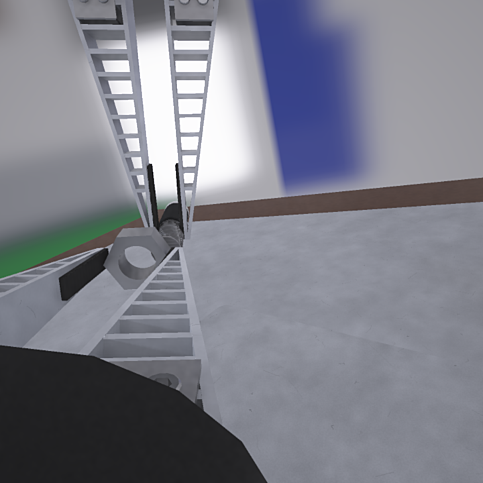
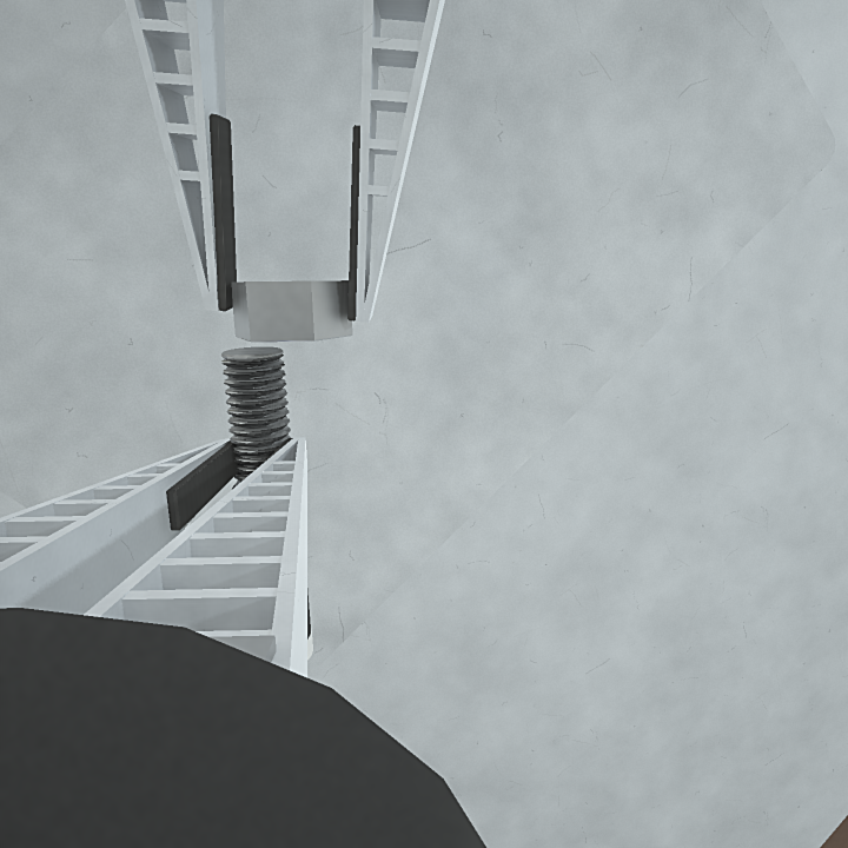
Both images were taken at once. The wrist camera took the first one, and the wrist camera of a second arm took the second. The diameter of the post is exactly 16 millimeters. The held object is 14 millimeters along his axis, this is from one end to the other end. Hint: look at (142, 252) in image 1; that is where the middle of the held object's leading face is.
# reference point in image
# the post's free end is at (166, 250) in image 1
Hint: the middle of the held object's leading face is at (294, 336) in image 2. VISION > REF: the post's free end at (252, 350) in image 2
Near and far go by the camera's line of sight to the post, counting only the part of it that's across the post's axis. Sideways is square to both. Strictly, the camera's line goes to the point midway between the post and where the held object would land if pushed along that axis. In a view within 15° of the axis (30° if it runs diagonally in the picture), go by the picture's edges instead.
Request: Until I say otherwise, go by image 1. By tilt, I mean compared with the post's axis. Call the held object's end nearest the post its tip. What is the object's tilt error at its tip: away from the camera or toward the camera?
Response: The tip is off by 2° toward the camera.

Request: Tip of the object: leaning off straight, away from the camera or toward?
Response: Toward

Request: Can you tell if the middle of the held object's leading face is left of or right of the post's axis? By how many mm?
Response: Left, 10.5 mm
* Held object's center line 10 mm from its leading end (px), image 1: (138, 260)
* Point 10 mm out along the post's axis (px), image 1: (164, 257)
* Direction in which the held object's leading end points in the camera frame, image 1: [-0.12, -0.32, 0.94]
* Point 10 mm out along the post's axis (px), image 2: (248, 311)
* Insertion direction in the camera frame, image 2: [0.02, 0.96, 0.27]
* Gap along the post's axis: 3.5 mm
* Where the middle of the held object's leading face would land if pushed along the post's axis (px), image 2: (295, 350)
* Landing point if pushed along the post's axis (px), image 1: (143, 250)
